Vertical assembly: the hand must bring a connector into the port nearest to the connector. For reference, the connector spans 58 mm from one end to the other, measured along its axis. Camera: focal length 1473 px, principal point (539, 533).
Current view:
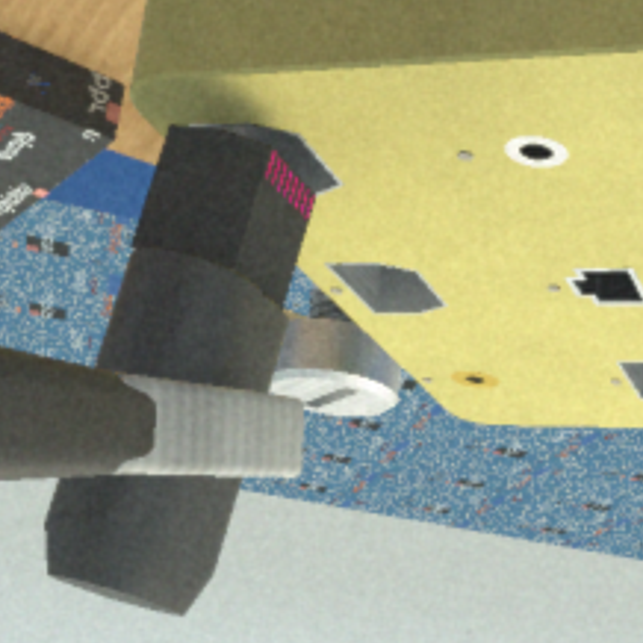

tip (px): (250, 165)
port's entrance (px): (273, 161)
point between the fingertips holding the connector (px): (178, 434)
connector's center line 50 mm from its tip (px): (137, 533)
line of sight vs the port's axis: 65 degrees
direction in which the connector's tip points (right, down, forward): [0.25, -0.95, 0.18]
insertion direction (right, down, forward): [0.11, -0.97, 0.22]
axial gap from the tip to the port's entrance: 3 mm
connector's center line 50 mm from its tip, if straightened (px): (189, 540)
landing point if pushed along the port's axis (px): (254, 141)
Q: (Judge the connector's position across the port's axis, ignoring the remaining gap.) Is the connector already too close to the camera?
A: Yes
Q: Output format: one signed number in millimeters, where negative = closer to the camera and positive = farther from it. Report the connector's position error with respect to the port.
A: -5
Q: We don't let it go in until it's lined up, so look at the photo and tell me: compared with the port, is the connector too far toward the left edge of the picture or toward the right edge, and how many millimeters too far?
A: Toward the left edge, 3 mm
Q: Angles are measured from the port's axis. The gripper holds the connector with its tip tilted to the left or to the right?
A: The tip is tilted to the right.
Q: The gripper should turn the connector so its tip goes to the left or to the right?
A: So the tip goes to the left.
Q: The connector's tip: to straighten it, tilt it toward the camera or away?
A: Away, by 4°.
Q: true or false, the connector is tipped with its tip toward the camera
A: true
